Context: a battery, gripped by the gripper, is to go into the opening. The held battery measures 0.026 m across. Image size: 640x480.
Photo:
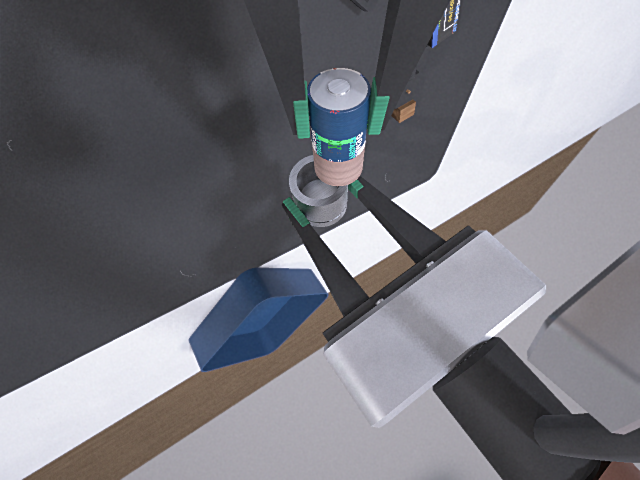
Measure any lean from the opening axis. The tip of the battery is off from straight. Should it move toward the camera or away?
away
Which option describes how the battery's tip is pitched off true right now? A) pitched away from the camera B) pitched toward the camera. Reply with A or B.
B
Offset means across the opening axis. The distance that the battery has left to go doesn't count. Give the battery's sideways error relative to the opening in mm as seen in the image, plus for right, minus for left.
+12 mm
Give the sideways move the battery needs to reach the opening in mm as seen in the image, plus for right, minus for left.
-12 mm
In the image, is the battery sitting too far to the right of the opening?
Yes
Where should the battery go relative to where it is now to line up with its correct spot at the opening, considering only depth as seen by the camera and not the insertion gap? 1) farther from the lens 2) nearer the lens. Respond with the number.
1
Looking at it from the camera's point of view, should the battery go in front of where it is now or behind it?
behind
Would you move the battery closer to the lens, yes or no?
No
